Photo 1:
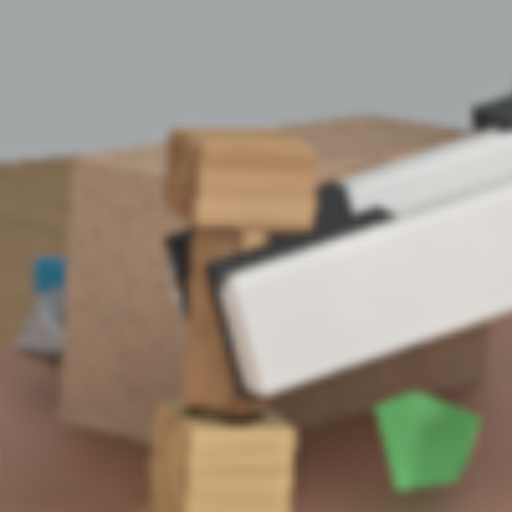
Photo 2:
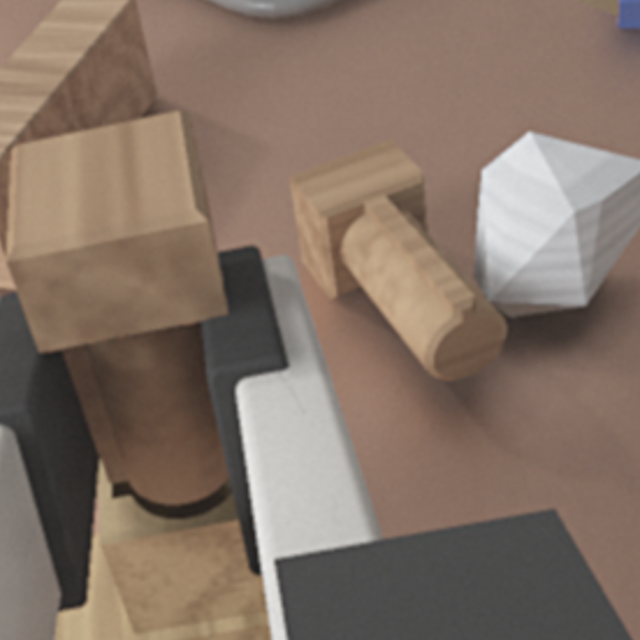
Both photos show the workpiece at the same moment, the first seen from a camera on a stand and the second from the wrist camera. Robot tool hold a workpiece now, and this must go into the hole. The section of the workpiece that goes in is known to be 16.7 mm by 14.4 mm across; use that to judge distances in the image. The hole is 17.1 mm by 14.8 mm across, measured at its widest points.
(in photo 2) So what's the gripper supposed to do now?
It's lined up and straight, so slide it straight in.
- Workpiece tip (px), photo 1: [224, 403]
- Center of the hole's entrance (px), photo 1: [224, 414]
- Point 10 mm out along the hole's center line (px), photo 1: [227, 357]
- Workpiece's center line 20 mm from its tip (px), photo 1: [232, 288]
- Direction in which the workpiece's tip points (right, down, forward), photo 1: [-0.06, 0.97, 0.24]
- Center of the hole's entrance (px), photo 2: [184, 473]
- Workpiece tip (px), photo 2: [182, 464]
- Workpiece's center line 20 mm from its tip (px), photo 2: [151, 353]
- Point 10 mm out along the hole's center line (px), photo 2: [169, 421]
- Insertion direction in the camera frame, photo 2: [0.20, 0.75, 0.63]
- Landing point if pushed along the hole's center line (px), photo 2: [185, 473]
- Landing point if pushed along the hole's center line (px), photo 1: [224, 414]
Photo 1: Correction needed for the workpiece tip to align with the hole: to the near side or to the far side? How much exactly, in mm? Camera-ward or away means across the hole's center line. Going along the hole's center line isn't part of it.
0.1 mm to the near side
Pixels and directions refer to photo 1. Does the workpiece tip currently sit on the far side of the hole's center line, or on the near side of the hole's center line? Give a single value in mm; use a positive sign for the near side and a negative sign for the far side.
-0.1
